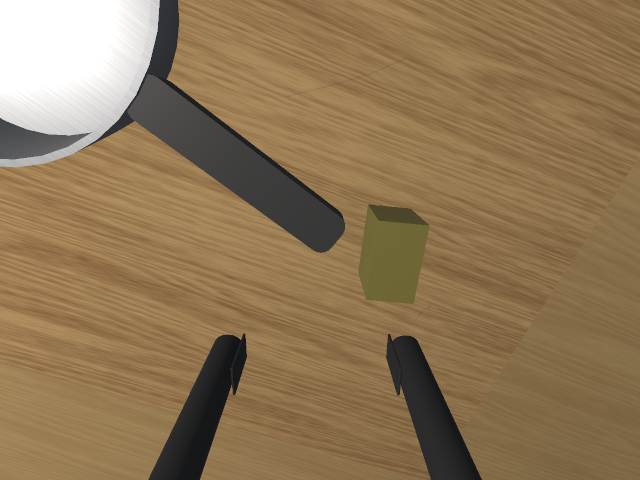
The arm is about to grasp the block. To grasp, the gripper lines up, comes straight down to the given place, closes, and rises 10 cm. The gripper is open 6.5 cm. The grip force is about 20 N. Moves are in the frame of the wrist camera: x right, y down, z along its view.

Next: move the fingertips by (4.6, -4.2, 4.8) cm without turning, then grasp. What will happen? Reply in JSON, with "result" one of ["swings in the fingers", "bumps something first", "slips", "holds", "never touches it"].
{"result": "holds"}

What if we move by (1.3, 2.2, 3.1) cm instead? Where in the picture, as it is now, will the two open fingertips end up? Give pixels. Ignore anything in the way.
(282, 367) and (399, 368)

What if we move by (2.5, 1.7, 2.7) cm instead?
(302, 362) and (422, 362)

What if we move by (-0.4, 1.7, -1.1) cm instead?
(230, 393) and (381, 394)

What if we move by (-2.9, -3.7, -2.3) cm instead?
(160, 268) and (324, 269)

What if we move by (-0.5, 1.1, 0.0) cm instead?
(236, 368) and (376, 369)

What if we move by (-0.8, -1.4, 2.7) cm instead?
(241, 303) and (362, 303)

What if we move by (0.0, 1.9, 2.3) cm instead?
(255, 367) and (378, 368)

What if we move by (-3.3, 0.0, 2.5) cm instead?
(195, 330) and (316, 331)
